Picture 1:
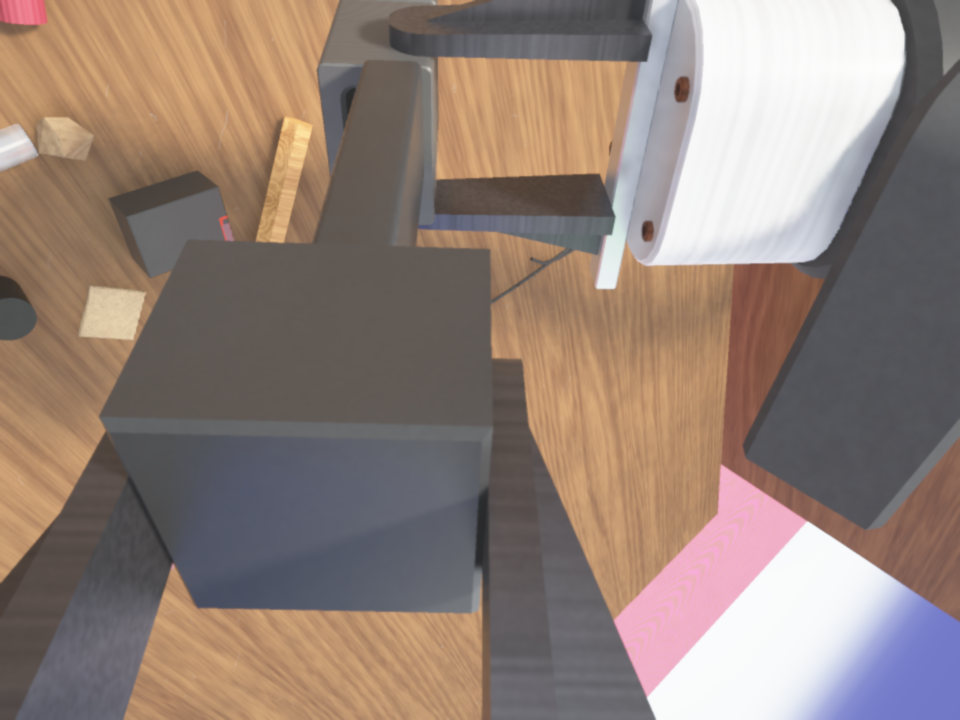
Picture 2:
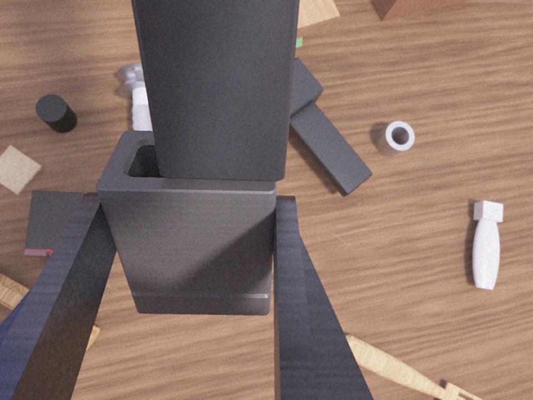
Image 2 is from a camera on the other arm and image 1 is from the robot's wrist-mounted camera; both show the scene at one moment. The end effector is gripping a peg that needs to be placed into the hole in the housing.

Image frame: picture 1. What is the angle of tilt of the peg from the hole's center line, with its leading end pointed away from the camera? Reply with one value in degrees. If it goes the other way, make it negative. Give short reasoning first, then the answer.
If it were straight, the peg would be seen about 27° from end-on
It's seen about 27° from end-on
Its back end leans 27 - 27 = 0°
Answer: 0

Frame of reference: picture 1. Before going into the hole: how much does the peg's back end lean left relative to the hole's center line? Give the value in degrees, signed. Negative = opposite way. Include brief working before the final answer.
Leading end at (395, 121)
50 mm back along its center line: (368, 267)
If it were straight, that would be at (375, 271)
The difference has a component of 7.7 px left
At about 6.37 px/mm, that's 7.7 / 6.37 = 1.2 mm
Its back end leans asin(1.2 / 50) = 1° that way, so its leading end points right
Answer: 1

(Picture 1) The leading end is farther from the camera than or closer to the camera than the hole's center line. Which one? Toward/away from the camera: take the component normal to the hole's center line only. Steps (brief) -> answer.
Picture 1: leading end at (395, 121), hole at (380, 152)
Picture 2: leading end at (224, 167), hole at (193, 158)
Let g be the gap along the axis, d the offset away from picture 1's camera, and s the offset to the right in picture 1
s ≈ 2.3 mm
In picture 1 it looks -6.7 mm out along the axis: 0.5 g + 0.87 d - 0.01 s = -6.7
In picture 2 it looks -2.6 mm out along the axis: 0.82 g + 0.22 d - 0.53 s = -2.6
Solving: g = 0.4 mm, d = -7.9 mm
Answer: closer

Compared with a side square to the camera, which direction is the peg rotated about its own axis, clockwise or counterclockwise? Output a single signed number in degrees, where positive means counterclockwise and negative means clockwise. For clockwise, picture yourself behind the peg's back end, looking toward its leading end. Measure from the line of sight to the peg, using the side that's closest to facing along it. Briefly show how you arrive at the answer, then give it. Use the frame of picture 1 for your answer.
Across its leading end, its midline runs from (373, 120) to (417, 122)
Square to the camera, that would run from (373, 116) to (417, 126)
So it's rolled about 12° counterclockwise
Answer: 12

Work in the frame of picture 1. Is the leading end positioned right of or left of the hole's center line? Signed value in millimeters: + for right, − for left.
2.3

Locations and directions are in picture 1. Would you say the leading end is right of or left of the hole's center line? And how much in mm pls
right, 2.3 mm
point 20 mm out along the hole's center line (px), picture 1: (372, 203)
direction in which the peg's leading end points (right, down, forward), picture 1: [0.00, -0.70, 0.71]
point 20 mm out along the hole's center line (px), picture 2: (183, 73)
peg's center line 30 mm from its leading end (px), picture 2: (219, 24)
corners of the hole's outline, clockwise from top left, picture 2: (139, 141), (254, 143), (252, 176), (124, 174)
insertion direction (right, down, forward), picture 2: [-0.03, 0.75, 0.66]
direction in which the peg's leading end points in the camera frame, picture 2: [-0.04, 0.76, 0.65]
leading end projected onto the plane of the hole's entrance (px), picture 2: (224, 168)
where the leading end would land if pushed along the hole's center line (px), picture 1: (395, 120)
